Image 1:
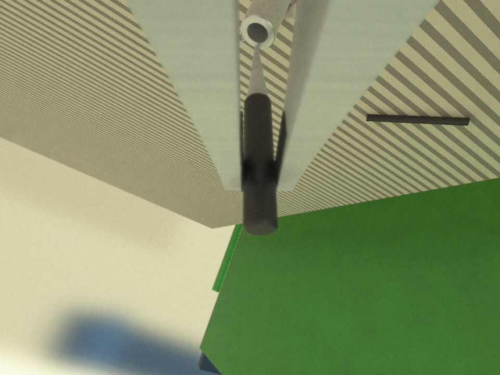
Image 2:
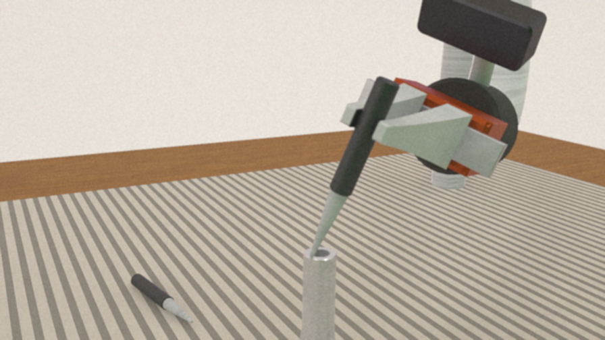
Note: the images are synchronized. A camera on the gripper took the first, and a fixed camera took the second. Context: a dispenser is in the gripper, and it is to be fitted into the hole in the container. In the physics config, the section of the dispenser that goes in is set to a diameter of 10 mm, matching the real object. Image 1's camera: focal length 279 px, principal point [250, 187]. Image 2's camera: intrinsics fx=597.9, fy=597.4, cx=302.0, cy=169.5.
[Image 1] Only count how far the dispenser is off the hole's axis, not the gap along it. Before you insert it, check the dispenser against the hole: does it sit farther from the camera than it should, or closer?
Farther
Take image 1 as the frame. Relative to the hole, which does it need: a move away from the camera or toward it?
toward
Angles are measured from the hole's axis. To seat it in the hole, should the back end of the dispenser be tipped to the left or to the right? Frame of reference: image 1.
left
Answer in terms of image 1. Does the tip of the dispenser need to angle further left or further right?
Further right
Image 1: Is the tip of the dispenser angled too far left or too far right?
Too far left
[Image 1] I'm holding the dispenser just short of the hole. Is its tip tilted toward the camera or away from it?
Away from the camera.
